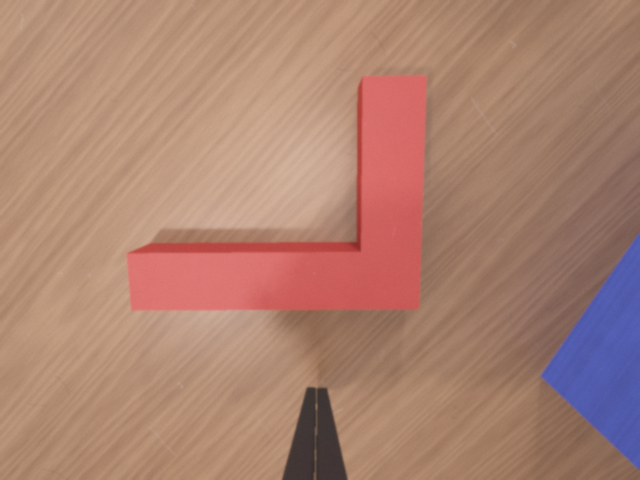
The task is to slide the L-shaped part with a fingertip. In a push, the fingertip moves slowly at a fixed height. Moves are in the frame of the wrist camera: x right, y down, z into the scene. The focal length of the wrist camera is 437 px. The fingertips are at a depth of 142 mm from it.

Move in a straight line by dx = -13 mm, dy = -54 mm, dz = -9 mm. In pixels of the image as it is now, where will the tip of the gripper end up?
[273, 231]

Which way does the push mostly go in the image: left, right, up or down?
up

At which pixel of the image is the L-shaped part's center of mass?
[316, 236]

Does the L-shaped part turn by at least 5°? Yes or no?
Yes
